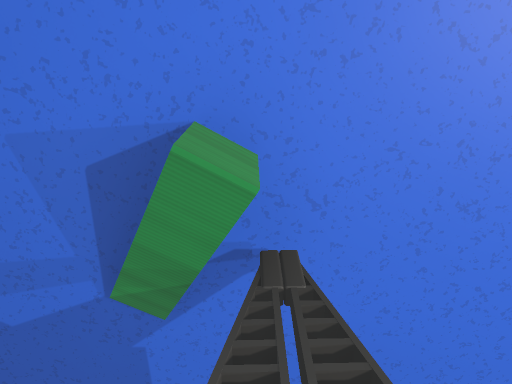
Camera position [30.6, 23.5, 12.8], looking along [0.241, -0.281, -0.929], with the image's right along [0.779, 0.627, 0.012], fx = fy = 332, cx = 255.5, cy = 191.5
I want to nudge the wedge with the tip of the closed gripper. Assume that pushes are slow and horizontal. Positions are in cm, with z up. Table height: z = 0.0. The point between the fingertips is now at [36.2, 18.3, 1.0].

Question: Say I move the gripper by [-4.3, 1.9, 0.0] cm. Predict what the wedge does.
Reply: It slides, and turns counterclockwise by about 25° (seen from above).

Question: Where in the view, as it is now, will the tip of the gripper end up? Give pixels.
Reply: [223, 162]

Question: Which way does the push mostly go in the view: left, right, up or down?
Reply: up
